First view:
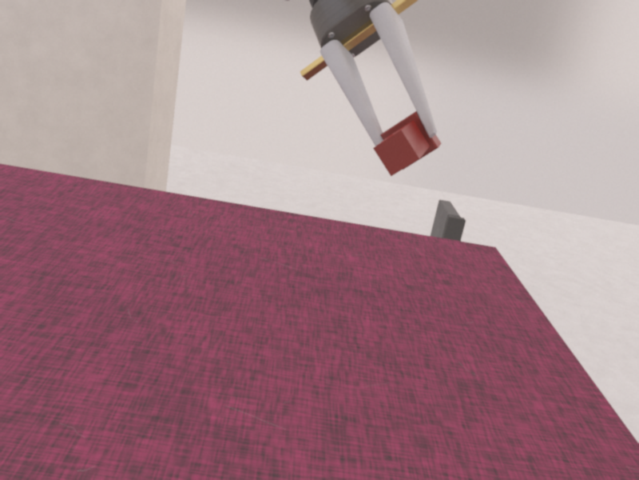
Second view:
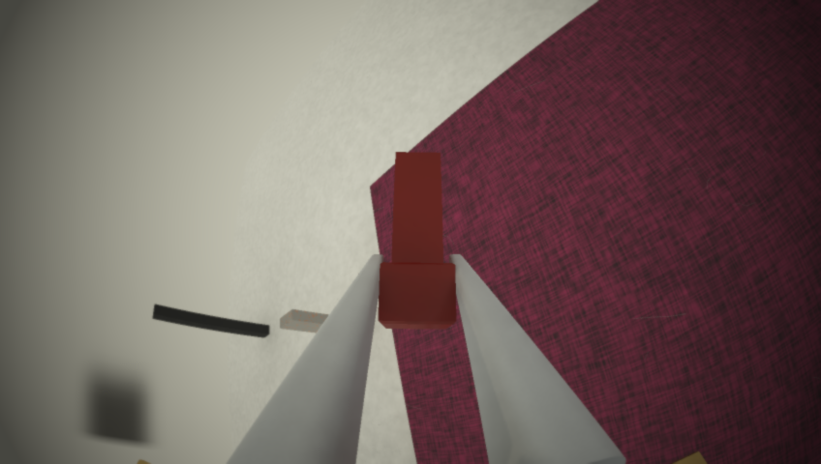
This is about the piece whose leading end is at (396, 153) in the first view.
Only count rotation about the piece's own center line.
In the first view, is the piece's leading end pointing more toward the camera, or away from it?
toward
